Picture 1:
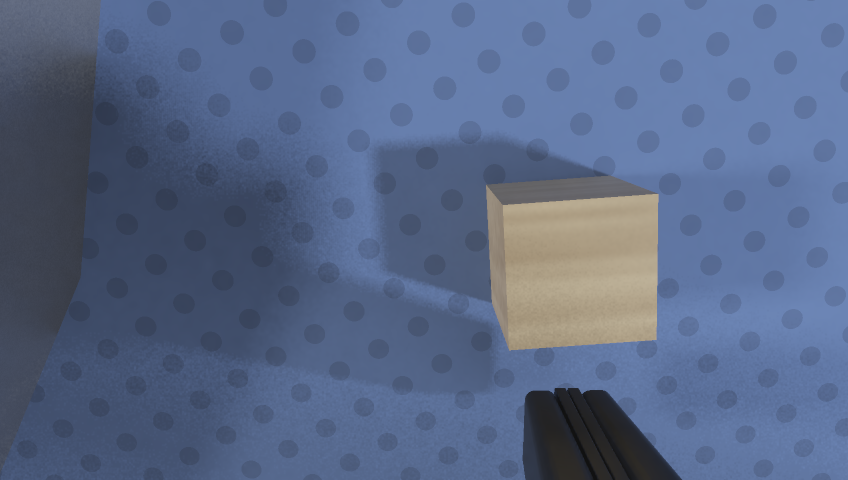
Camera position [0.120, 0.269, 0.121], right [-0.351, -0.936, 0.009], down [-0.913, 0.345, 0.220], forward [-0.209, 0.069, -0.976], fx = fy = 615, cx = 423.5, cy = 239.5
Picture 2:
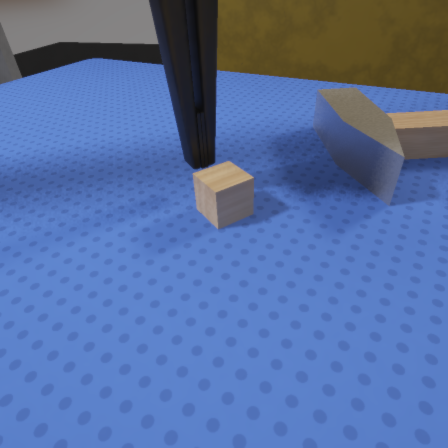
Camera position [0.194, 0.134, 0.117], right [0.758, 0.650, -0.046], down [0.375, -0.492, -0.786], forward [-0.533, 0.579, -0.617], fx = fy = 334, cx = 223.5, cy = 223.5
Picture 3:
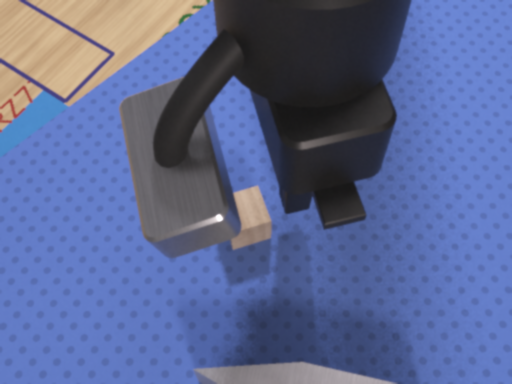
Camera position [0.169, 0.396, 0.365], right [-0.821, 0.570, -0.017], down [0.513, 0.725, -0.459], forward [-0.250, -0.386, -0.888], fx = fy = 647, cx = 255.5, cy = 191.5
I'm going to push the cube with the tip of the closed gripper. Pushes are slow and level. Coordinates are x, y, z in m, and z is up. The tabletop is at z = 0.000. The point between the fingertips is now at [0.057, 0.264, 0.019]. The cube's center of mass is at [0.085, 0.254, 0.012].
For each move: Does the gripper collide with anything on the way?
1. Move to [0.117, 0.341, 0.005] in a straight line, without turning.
Yes
